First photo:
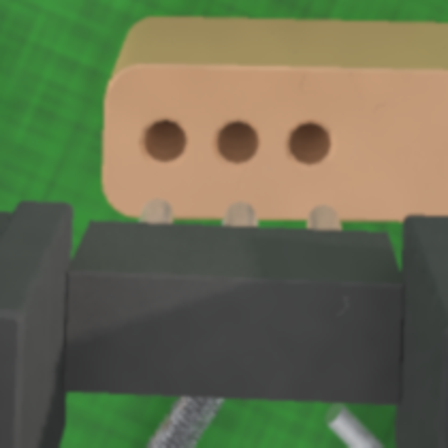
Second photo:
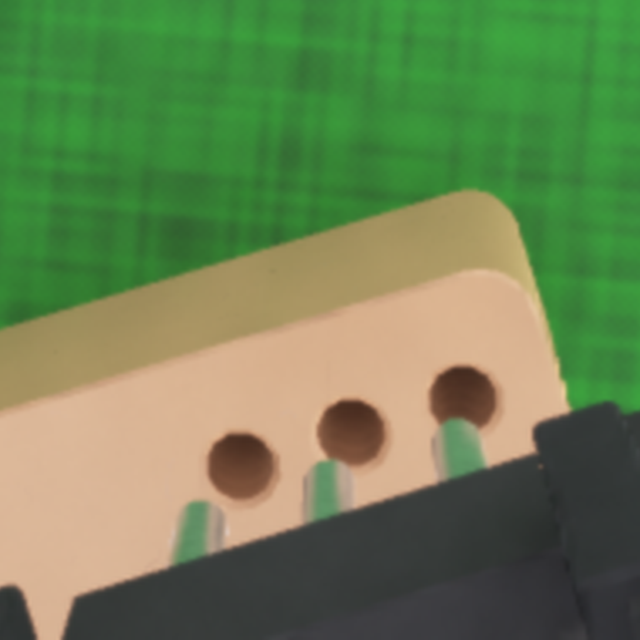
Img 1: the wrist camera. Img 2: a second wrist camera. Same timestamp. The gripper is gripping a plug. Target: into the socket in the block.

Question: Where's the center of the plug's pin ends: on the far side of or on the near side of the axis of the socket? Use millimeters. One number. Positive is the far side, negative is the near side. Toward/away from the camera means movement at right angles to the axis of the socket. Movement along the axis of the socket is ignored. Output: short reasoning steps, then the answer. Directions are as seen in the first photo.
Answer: The first photo: leading end at [240, 218], socket at [237, 143]
The second photo: leading end at [329, 484], socket at [350, 435]
Let g be the gap along the axis, d the offset away from the first photo's camera, and s the offset to the right in the first photo
s ≈ -0.3 mm
In the first photo it looks 10.1 mm out along the axis: 0.34 g + 0.94 d = 10.1
In the second photo it looks 4.3 mm out along the axis: 0.37 g - 0.81 d + 0.45 s = 4.3
Solving: g = 19.8 mm, d = 3.6 mm
So: +3.6
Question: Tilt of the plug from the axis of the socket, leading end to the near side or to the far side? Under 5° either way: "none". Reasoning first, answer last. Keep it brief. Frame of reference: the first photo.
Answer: If it were straight, the plug would be seen about 24° from end-on
It's seen about 21° from end-on
Its tail end leans 24 - 21 = 3° to the near side, so its leading end points to the far side
So: none
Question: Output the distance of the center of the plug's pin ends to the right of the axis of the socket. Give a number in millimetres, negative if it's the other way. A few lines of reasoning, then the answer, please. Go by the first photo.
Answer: Leading end at [240, 218], socket at [237, 143]
Gap along the axis ≈ 20.0 mm
Pushed straight in, it lands at [237, 165]
Its miss has a component of 2.0 px left
Scale that way ≈ 6.06 px/mm
Offset = 2.0 / 6.06 = 0.3 mm
So: -0.3
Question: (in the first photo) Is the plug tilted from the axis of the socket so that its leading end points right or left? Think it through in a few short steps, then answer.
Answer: Leading end at [240, 218]
30 mm back along its center line: [234, 319]
If it were straight, that would be at [246, 333]
The difference has a component of 11.5 px left
At about 8.84 px/mm, that's 11.5 / 8.84 = 1.3 mm
Its tail end leans asin(1.3 / 30) = 2° that way, so its leading end points right
So: Right
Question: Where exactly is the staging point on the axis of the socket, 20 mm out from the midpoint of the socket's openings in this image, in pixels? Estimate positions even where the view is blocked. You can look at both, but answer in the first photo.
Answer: [241, 193]
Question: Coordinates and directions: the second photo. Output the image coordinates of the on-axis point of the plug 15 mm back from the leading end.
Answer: [329, 570]
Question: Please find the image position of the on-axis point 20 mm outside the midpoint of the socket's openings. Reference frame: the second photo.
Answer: [341, 523]
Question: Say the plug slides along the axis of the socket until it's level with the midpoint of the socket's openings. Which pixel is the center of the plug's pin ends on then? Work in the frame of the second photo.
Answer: [340, 402]
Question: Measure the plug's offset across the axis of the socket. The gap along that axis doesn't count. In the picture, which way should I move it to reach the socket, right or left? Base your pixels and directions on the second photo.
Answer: right
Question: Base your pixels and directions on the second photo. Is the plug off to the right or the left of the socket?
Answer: It's off to the left.
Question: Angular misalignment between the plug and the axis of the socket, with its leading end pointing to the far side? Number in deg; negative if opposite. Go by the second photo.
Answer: -1
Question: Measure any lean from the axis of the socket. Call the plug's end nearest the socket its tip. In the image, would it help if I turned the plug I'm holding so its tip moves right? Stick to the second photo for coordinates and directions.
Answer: Yes
